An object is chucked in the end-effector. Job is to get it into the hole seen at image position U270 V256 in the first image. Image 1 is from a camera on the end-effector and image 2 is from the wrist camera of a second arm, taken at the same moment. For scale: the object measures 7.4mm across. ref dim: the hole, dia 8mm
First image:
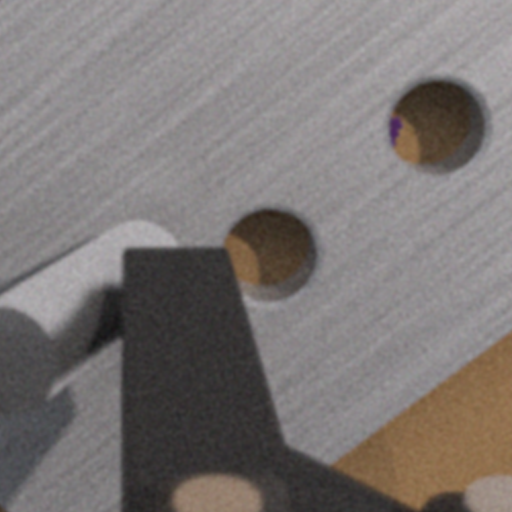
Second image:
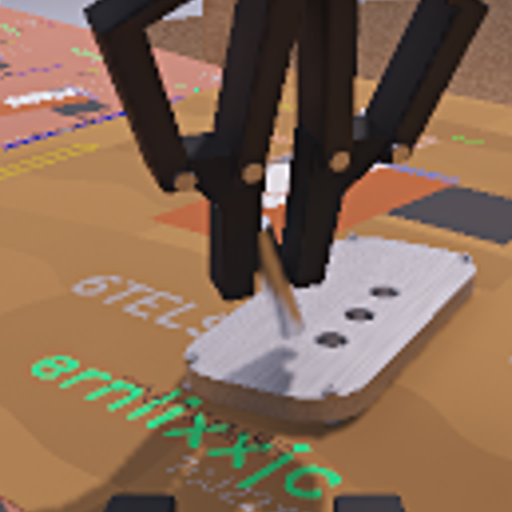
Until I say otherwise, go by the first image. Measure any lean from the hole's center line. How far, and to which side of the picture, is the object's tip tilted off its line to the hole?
18° to the right

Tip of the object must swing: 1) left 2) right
1

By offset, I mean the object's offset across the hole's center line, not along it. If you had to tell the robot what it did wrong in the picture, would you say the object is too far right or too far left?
I'd say it's too far left.
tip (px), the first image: (140, 265)
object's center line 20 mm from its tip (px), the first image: (56, 324)
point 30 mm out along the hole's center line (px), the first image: (308, 352)
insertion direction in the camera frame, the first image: [0.00, -0.19, 0.98]
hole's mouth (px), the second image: (331, 339)
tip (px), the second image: (291, 330)
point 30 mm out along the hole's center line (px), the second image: (332, 226)
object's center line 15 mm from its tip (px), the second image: (274, 278)
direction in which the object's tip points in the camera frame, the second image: [0.27, 0.73, 0.62]
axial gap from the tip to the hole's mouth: 5 mm
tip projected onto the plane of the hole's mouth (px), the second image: (291, 346)
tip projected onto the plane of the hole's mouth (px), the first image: (139, 253)

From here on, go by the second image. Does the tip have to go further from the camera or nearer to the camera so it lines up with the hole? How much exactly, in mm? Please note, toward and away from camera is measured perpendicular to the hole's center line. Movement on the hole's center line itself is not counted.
4 mm further

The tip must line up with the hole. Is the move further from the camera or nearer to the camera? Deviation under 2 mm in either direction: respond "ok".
further
